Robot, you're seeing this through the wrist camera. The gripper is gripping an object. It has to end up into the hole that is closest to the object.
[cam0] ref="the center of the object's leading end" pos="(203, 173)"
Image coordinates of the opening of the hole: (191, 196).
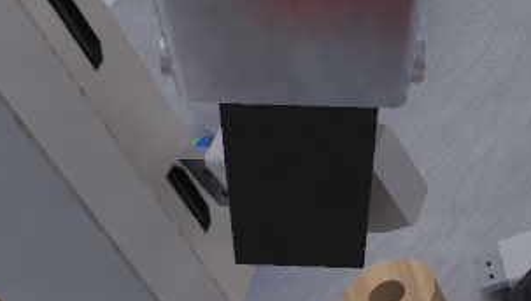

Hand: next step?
Tilt the object's back end 8° toward the top of the picture and 10° to the far side, pivoting on its tip. Twist it 9° clockwise, as seen from its back end. Move the object 4 mm toward the bottom of the picture and 2 mm to the near side. Then guide it straight in.
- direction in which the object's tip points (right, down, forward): [-0.80, -0.08, 0.59]
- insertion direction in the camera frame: [-0.88, 0.09, 0.47]
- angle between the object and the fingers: 64°
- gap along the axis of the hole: 2 mm
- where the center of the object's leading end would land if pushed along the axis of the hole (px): (192, 175)
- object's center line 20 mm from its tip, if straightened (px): (300, 156)
